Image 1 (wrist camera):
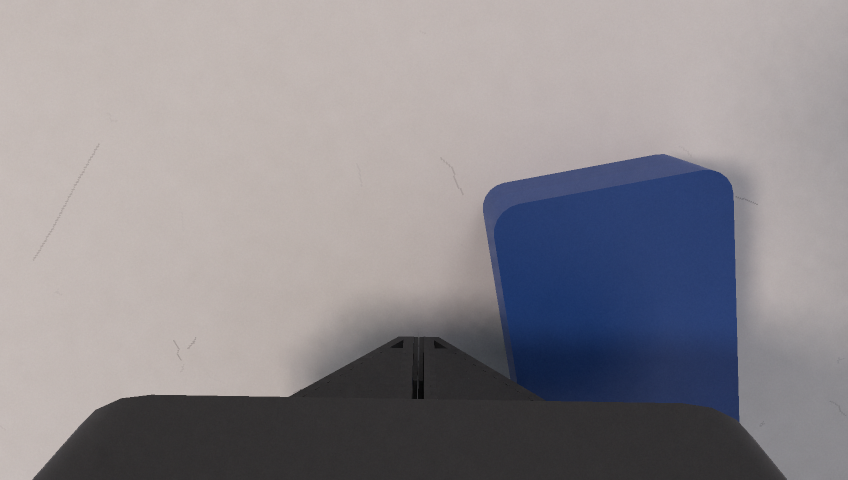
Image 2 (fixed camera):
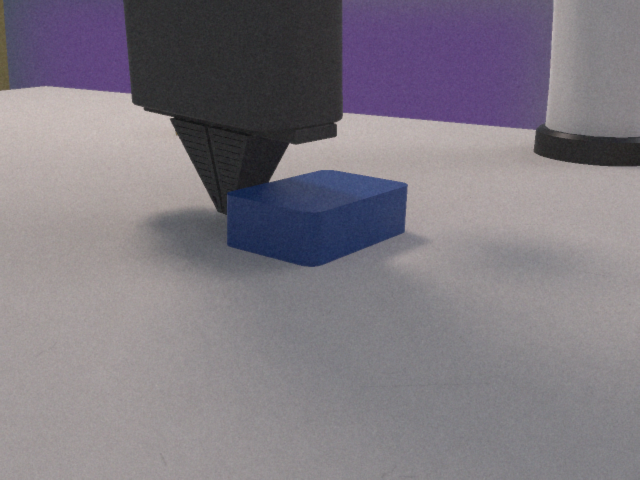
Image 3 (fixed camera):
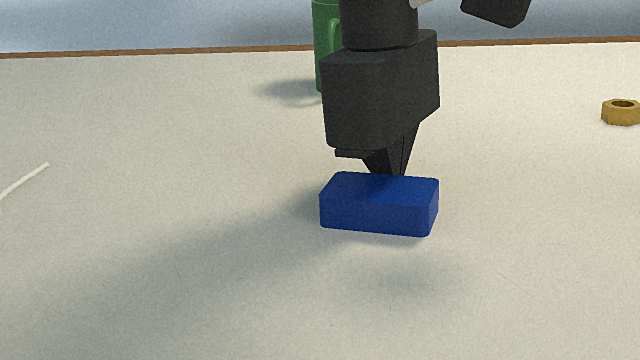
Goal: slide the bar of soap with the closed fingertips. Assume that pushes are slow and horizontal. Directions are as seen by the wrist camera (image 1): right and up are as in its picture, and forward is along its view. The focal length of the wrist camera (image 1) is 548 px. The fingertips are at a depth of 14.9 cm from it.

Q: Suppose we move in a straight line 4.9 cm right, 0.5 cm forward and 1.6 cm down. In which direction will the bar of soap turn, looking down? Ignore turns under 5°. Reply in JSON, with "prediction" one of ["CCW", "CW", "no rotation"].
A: {"prediction": "CCW"}
